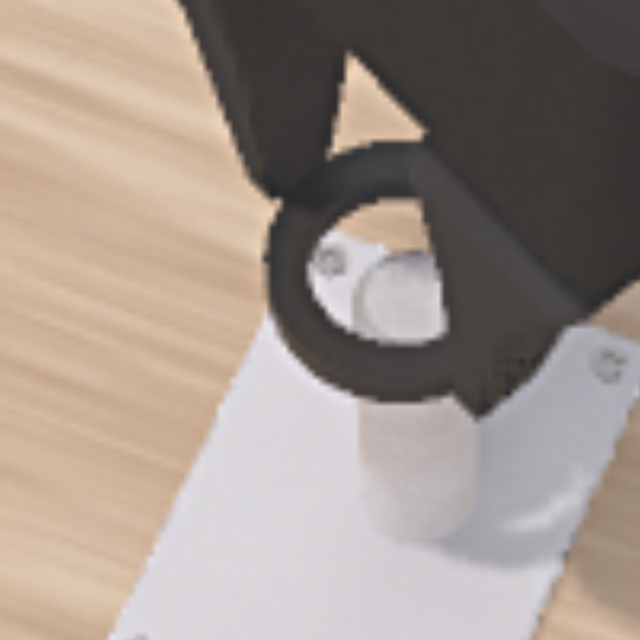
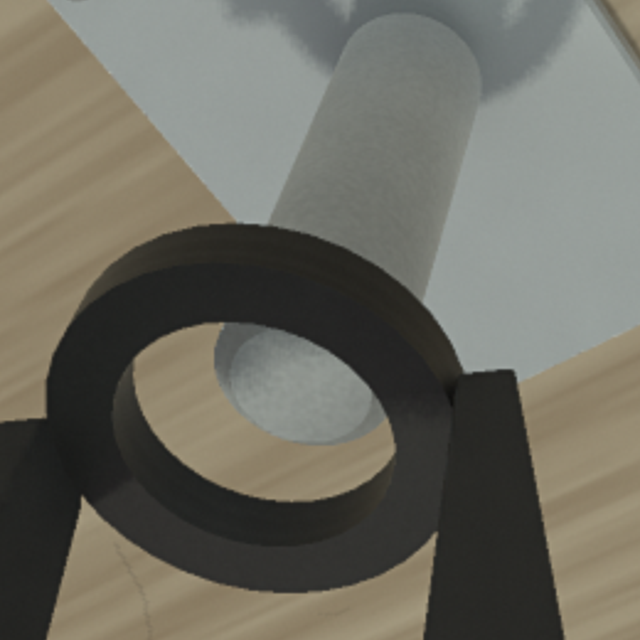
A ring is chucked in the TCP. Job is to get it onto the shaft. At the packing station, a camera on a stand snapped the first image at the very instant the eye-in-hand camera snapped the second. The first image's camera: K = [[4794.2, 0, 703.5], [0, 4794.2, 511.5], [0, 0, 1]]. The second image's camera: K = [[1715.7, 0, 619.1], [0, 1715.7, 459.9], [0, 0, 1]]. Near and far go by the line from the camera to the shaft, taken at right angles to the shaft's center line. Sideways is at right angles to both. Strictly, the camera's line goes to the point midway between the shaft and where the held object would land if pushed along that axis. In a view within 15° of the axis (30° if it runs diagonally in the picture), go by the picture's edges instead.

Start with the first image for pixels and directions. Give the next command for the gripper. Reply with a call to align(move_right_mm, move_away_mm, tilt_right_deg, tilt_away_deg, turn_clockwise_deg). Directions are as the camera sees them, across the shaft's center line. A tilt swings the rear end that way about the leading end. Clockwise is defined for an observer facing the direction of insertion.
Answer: align(1.5, -2.0, -1, 0, 0)
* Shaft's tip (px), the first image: (413, 299)
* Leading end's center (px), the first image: (401, 282)
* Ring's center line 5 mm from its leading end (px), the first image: (401, 265)
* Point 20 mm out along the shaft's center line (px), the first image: (411, 230)
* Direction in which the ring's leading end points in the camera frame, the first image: [-0.05, 0.41, 0.91]
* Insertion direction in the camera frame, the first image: [-0.04, 0.41, 0.91]
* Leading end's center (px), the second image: (270, 396)
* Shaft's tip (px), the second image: (301, 386)
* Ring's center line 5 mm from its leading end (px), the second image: (257, 430)
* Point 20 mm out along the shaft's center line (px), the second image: (248, 532)
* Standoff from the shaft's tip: 1.4 mm
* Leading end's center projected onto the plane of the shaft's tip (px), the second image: (274, 387)
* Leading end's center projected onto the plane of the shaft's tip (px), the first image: (401, 286)

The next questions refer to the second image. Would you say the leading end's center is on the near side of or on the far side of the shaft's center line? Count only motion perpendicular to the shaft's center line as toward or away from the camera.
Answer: Far side
